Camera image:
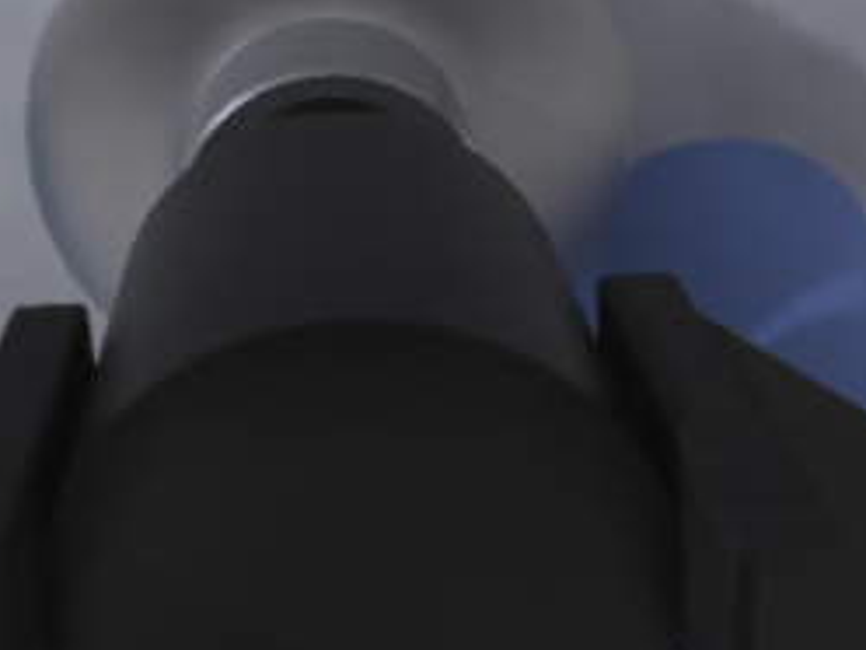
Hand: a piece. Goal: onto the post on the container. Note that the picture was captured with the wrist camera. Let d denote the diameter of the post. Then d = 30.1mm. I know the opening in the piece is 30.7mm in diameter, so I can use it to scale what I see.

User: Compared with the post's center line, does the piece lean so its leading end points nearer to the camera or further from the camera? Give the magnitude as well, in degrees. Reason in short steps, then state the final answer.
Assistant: Leading end at (340, 321)
30 mm back along its center line: (360, 594)
If it were straight, that would be at (360, 594)
The difference has a component of 0.0 px further from the camera
At about 15.0 px/mm, that's 0.0 / 15.0 = 0.0 mm
Its rear end leans asin(0.0 / 30) = 0° that way
=> 0 deg
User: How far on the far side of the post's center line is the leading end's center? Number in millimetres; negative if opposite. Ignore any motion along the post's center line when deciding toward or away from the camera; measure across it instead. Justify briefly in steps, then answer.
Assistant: Leading end at (340, 321), post at (333, 220)
Gap along the axis ≈ 18.6 mm
Pushed straight on, it lands at (333, 220)
Its miss has a component of 0.0 px nearer to the camera
Scale that way ≈ 9.76 px/mm
Offset = 0.0 / 9.76 = 0.0 mm
=> 0.0
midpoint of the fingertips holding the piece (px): (345, 376)
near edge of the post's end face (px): (323, 76)
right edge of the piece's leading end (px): (564, 307)
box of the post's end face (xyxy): [180, 75, 486, 356]
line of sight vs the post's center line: 25 deg
